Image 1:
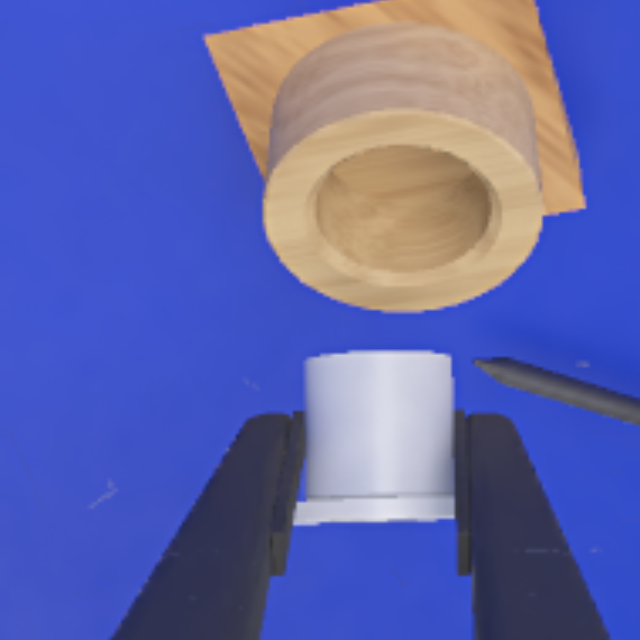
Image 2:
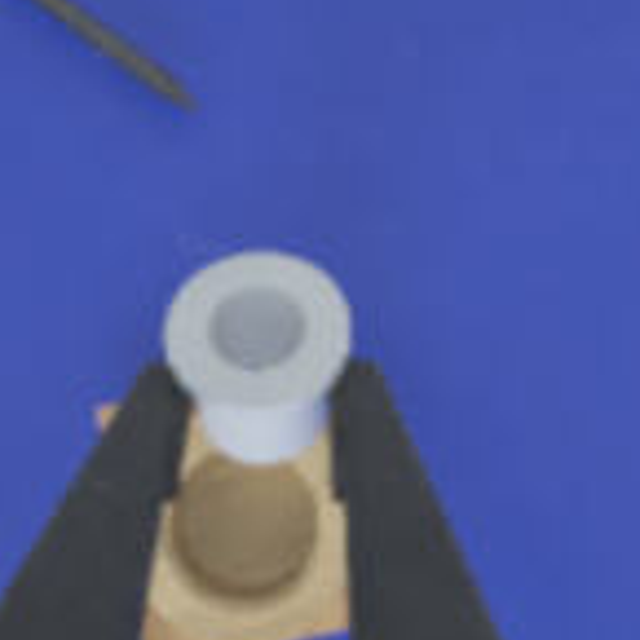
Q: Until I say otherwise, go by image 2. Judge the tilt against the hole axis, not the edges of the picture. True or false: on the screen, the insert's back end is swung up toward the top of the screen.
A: True

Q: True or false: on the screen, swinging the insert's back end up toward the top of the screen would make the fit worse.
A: True

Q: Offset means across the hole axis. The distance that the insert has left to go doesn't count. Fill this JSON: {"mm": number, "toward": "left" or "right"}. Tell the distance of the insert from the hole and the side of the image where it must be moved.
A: {"mm": 2.9, "toward": "left"}

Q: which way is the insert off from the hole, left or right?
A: right

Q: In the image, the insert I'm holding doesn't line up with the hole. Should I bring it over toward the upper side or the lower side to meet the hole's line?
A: lower

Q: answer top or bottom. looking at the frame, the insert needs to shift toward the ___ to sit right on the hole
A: bottom
